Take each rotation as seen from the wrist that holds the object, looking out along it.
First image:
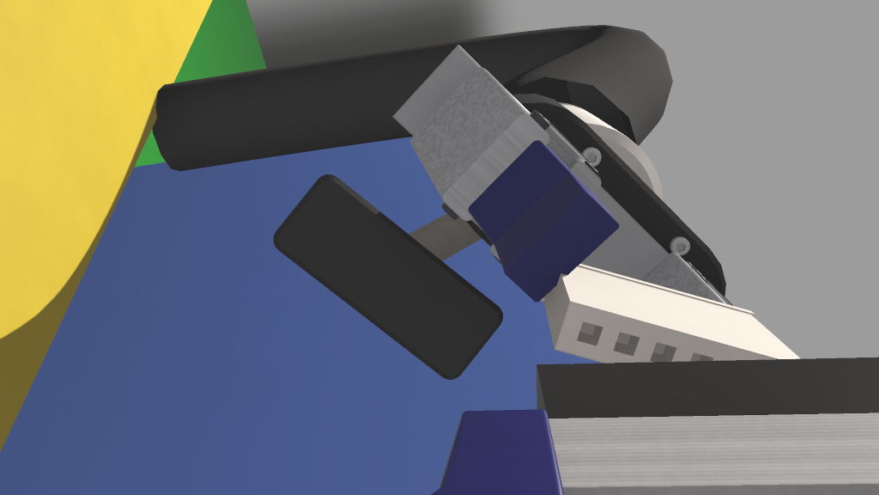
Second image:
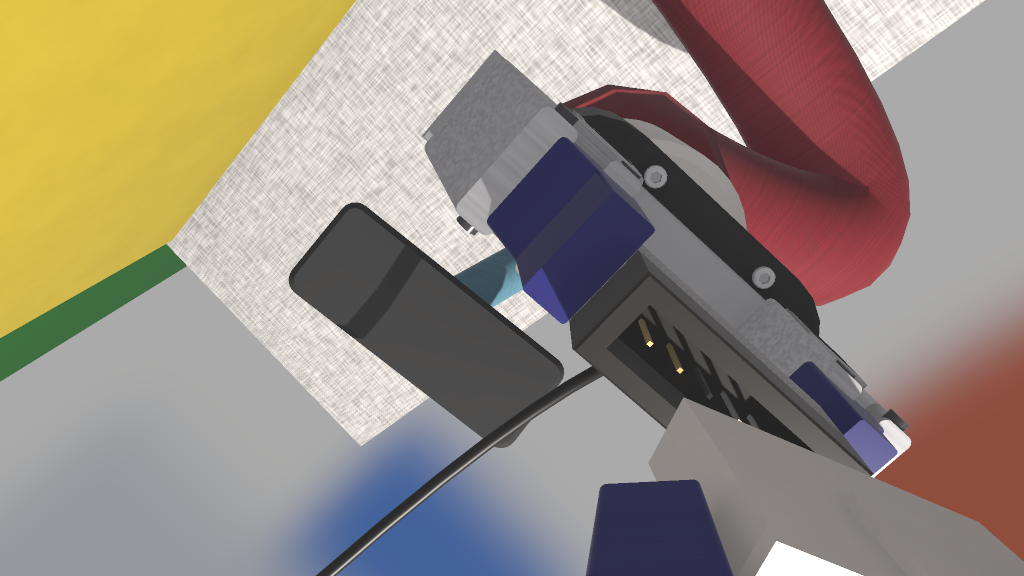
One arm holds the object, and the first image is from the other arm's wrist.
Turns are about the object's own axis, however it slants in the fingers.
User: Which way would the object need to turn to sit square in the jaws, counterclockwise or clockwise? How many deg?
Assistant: 28.8 degrees counterclockwise
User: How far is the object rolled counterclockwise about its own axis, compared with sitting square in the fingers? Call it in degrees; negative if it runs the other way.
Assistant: -28.8
